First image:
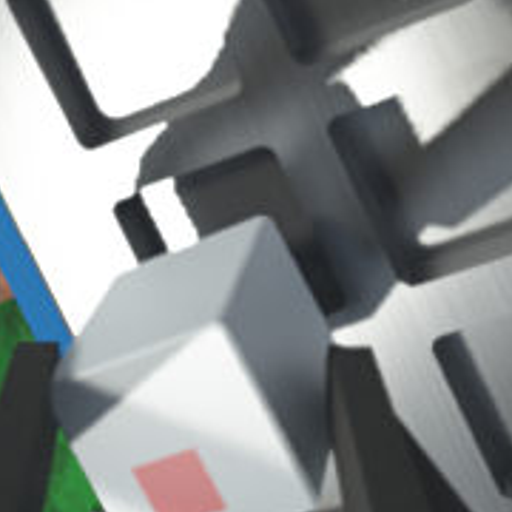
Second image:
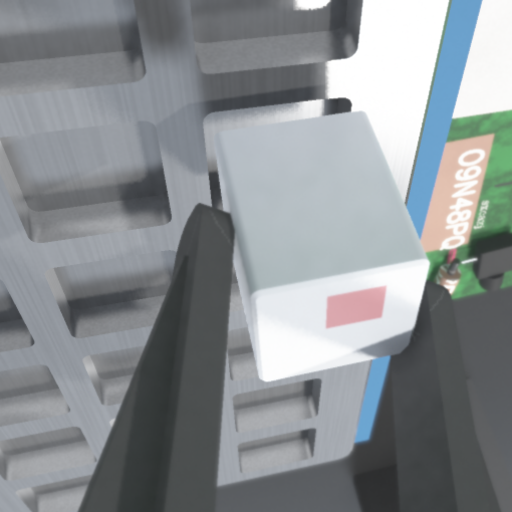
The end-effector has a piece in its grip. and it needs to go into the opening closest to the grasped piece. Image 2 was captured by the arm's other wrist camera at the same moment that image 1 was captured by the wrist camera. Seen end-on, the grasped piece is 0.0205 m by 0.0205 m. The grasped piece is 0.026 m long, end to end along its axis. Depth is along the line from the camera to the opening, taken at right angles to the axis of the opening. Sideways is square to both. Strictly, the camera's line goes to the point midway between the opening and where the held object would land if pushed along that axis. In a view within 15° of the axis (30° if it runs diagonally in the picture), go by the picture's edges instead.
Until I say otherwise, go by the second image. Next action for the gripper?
Move the piece 1 mm to the left and 5 mm further from the camera. Then guide it straight in.
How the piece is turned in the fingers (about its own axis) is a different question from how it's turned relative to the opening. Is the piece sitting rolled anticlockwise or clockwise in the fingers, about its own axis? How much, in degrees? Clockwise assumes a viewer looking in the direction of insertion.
anticlockwise, 28 deg
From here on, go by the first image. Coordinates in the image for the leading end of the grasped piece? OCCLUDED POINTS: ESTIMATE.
[229, 322]
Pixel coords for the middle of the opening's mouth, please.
[226, 254]
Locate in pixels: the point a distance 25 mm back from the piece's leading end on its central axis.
[179, 442]
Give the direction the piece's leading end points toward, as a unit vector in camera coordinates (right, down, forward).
[0.28, -0.24, 0.93]
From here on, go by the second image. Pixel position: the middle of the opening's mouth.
[278, 160]
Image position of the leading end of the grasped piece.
[292, 174]
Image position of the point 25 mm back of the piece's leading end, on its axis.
[337, 319]
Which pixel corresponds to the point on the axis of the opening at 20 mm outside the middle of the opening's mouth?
[309, 262]
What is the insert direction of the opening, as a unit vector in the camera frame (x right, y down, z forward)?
[-0.25, -0.80, 0.55]
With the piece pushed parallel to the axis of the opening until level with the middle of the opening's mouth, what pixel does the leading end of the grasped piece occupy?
[280, 136]
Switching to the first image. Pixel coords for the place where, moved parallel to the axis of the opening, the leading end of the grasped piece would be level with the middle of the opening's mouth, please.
[242, 291]
